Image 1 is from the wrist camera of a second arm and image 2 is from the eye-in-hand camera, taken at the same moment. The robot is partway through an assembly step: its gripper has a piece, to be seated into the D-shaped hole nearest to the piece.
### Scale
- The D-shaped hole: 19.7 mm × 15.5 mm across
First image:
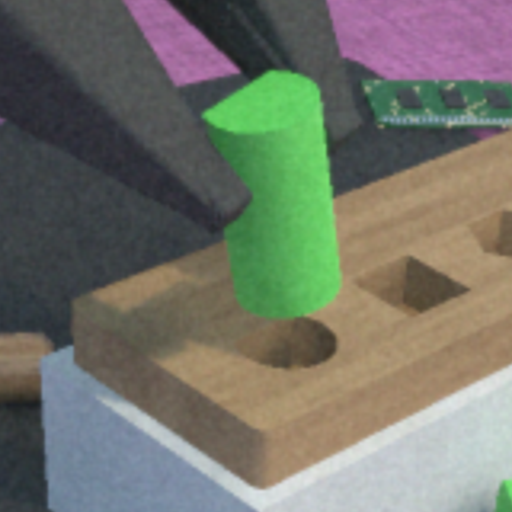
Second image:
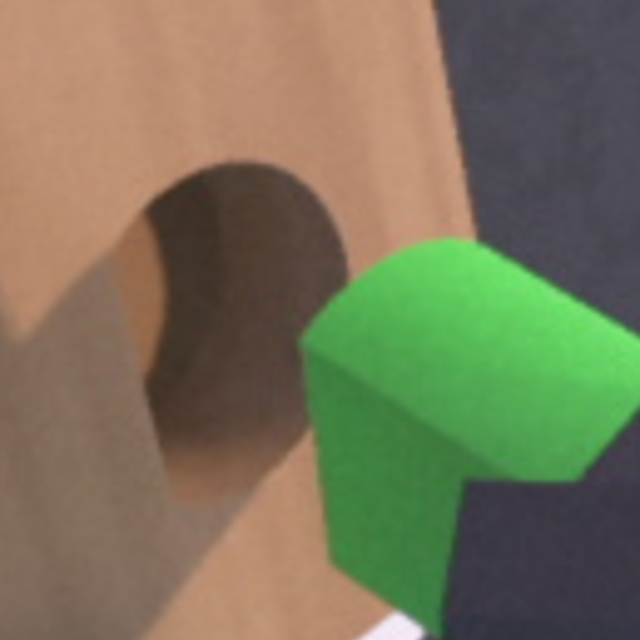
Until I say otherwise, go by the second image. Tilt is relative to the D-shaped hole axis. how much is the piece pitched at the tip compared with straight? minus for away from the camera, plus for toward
+5°

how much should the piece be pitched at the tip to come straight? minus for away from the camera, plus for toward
-5°

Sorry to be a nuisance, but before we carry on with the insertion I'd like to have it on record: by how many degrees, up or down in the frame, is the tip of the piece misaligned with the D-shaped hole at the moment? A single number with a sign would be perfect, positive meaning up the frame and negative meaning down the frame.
+10°

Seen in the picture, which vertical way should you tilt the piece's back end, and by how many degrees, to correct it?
Up, 10°

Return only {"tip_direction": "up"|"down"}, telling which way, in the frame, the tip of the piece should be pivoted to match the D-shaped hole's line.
{"tip_direction": "down"}

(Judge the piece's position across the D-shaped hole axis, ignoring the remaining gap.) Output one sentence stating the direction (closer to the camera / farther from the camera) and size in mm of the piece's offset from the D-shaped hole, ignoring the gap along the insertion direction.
The piece is 1.6 mm farther from the camera.

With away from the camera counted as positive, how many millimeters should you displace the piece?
-1.6 mm

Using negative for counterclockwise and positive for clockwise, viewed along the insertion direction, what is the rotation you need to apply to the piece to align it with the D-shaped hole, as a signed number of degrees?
+3°

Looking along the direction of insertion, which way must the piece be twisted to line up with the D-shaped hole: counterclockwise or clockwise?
clockwise

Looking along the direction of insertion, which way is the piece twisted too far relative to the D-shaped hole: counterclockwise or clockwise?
counterclockwise
